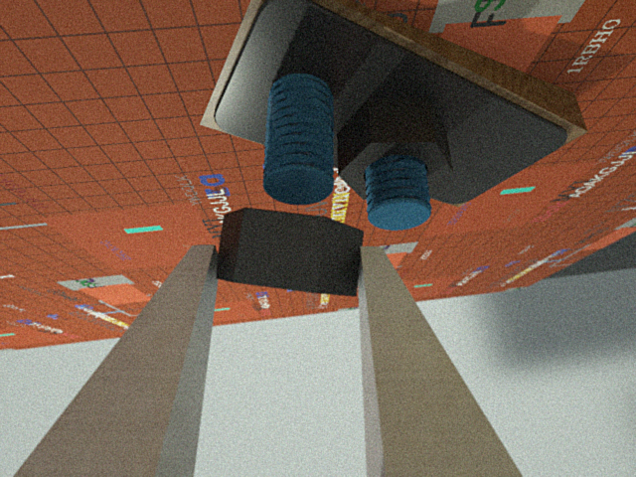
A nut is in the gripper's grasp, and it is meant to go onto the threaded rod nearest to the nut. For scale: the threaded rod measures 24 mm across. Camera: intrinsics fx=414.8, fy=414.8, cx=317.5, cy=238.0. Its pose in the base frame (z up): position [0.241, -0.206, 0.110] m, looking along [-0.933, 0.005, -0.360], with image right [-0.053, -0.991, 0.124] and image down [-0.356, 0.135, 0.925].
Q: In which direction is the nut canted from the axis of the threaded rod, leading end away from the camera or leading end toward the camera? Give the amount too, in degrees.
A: 19.8° toward

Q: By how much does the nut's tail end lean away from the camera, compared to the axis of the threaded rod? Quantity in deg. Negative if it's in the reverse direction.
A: +19.8

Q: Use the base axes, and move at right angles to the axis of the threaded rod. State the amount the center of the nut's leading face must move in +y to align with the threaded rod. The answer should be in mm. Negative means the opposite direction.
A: -1

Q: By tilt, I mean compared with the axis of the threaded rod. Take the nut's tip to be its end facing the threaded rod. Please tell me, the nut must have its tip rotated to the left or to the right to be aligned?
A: To the left.

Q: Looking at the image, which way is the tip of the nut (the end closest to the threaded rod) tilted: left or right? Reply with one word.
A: right

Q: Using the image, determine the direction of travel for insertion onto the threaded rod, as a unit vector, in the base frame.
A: [-0.08, -0.12, -0.99]

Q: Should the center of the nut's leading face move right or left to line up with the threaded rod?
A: right

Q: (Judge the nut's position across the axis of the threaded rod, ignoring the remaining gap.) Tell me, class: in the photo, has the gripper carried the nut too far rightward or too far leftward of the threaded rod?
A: It has carried it too far leftward.

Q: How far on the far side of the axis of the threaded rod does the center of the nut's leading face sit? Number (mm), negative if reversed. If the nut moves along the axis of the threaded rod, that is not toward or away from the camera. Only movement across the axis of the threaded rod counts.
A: 0

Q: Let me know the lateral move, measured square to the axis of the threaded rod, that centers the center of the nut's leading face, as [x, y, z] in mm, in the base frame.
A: [0.0, -1.3, 0.2]

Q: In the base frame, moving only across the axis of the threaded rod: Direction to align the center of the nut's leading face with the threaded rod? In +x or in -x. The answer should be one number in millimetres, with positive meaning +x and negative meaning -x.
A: 0
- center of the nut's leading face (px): (293, 222)
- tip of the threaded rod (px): (298, 188)
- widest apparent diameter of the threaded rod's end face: 67 px
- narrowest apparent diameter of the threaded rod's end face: 36 px
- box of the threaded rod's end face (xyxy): [264, 169, 331, 205]
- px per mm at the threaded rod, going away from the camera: 1.6
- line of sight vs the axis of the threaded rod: 58.0°
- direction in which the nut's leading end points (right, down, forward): [0.13, -0.99, 0.10]
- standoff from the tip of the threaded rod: 12 mm
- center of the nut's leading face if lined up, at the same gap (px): (297, 222)
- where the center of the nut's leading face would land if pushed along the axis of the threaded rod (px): (294, 188)
